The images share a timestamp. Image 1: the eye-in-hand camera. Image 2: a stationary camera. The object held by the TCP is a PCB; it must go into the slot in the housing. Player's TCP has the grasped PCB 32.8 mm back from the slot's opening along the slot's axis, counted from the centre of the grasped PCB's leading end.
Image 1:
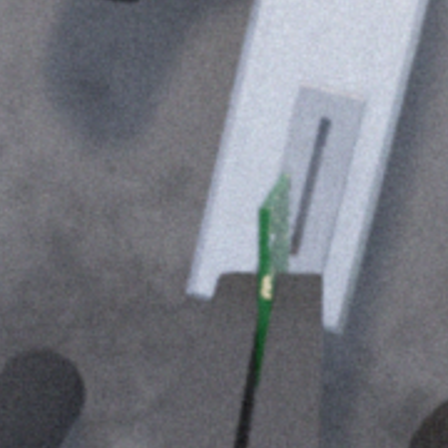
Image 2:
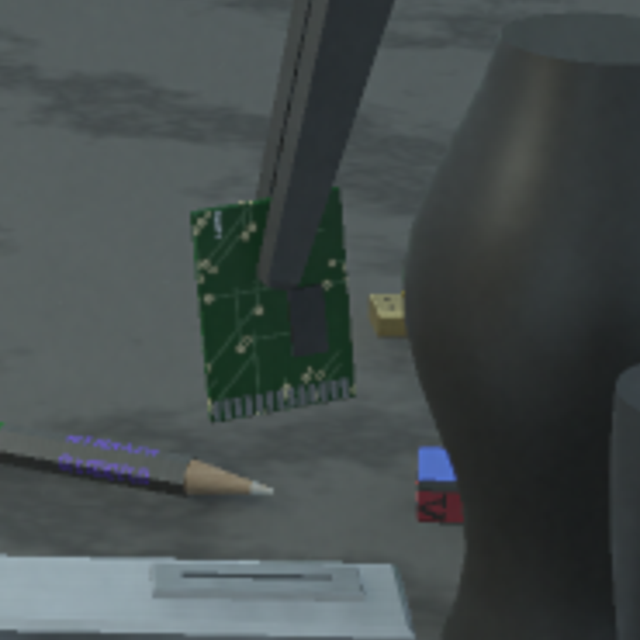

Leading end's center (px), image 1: (285, 257)
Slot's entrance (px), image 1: (309, 188)
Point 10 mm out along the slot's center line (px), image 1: (304, 201)
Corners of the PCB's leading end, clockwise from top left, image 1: (281, 173), (291, 173), (289, 340), (279, 340)
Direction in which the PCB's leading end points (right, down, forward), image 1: [0.00, -0.02, 1.00]
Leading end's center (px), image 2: (283, 409)
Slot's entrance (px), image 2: (256, 576)
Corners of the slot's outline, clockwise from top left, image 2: (181, 572), (331, 575), (332, 580), (181, 577)
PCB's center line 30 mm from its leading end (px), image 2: (269, 250)
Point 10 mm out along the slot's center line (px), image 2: (259, 525)
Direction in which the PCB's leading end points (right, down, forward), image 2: [0.11, 0.93, 0.35]
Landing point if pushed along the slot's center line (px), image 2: (274, 577)
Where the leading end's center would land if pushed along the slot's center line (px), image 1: (304, 203)
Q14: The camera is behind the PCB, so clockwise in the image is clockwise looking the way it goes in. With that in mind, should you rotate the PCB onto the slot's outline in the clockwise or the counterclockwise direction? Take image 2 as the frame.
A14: Rotate it in the clockwise direction.
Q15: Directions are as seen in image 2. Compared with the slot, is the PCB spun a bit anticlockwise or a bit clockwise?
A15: anticlockwise
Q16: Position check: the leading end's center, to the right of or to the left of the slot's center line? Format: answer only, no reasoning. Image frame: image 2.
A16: Right
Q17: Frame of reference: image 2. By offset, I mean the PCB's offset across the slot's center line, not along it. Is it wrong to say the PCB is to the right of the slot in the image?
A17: No
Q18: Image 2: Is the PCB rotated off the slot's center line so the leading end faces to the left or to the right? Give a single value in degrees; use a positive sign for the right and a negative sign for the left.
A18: 7
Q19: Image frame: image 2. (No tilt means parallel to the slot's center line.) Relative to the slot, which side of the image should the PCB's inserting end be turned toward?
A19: Left
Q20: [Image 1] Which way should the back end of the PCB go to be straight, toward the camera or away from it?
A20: Away from the camera, by 7°.
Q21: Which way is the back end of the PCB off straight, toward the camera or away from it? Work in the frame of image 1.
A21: Toward the camera, by 7°.
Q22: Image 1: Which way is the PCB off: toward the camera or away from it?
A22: Away from the camera, 3.2 mm.
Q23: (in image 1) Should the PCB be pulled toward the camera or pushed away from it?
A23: pulled
